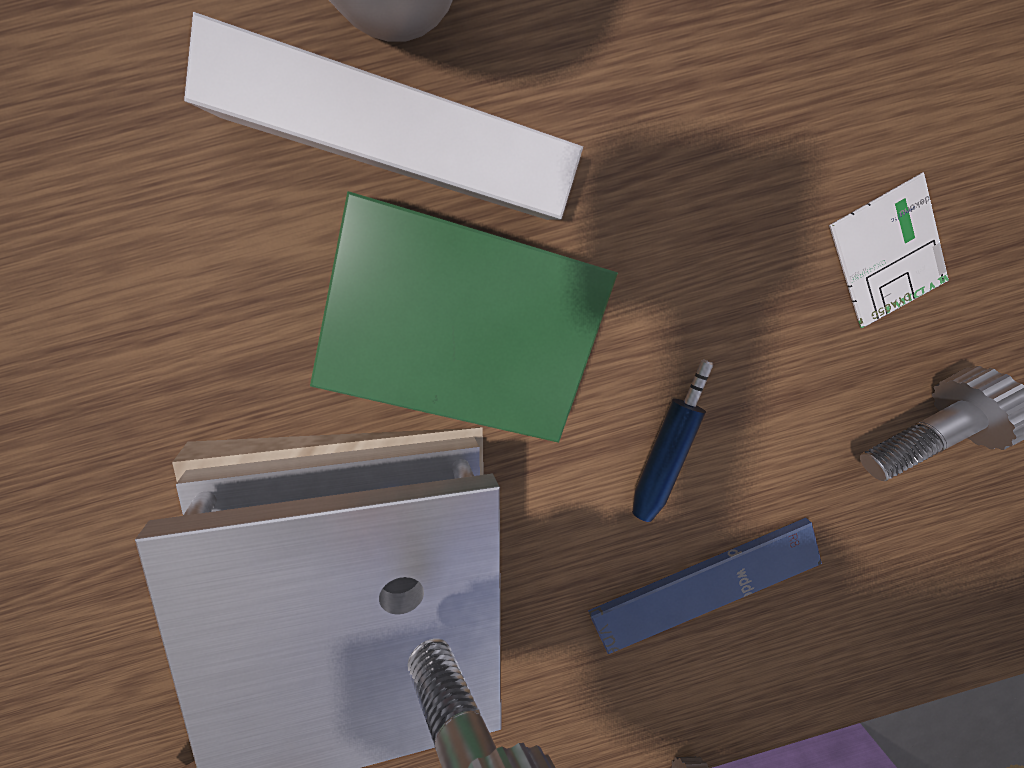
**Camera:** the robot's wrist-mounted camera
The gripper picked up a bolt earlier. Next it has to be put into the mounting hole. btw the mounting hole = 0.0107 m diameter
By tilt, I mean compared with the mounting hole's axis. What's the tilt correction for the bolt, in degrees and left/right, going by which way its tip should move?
10.8° right
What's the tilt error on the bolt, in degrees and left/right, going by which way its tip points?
10.8° left
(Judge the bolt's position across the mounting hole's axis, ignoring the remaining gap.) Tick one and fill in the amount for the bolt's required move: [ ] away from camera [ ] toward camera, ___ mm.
Toward camera, 5.9 mm
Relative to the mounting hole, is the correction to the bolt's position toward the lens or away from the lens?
Toward the lens
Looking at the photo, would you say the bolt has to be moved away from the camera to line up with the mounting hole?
No
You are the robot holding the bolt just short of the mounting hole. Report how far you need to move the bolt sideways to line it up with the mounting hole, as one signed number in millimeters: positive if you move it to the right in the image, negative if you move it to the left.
-4.4 mm
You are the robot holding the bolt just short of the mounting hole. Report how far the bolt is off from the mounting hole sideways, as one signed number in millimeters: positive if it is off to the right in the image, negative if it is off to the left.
+4.4 mm
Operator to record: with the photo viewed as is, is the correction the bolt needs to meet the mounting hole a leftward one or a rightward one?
Leftward
